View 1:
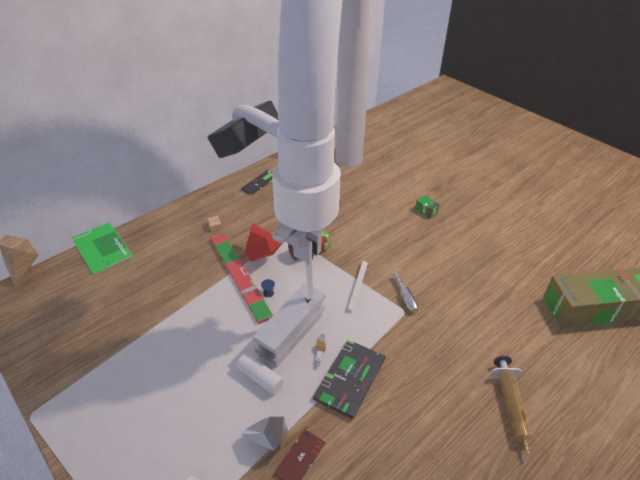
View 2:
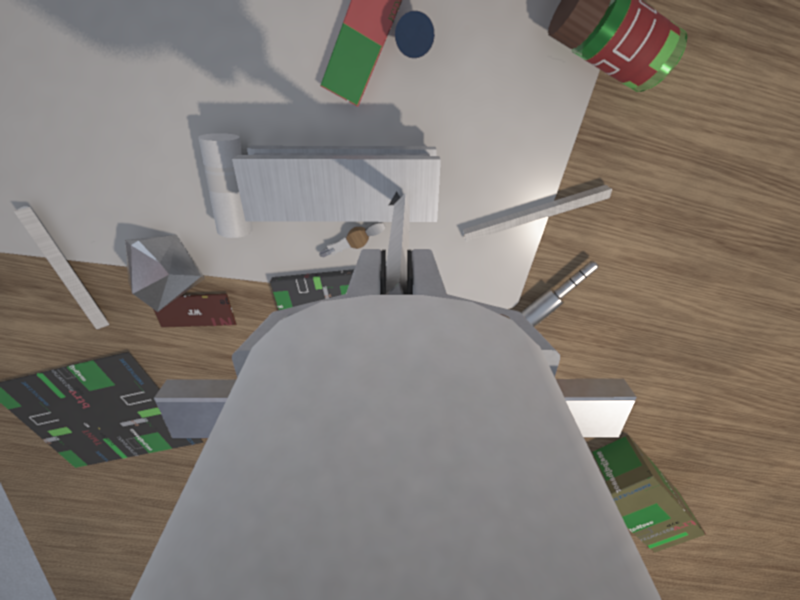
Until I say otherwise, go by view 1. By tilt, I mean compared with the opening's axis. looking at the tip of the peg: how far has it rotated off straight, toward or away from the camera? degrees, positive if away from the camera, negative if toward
+2°
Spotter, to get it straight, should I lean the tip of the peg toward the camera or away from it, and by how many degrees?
Toward the camera, 2°
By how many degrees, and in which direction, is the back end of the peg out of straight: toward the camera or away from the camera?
2°, toward the camera
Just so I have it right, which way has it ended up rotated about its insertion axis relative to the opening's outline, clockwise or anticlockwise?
Clockwise
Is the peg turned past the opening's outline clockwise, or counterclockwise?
clockwise
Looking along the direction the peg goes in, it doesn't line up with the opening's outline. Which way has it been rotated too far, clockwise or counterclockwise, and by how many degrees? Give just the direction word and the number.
clockwise 13
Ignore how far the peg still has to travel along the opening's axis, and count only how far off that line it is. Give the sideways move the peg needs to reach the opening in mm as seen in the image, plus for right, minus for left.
-1.7 mm
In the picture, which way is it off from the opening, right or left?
right
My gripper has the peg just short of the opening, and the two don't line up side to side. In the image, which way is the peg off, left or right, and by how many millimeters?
Right, 1.7 mm
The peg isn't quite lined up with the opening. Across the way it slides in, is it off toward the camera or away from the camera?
away
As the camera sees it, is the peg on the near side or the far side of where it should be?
the far side
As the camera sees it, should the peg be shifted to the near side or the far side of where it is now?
the near side
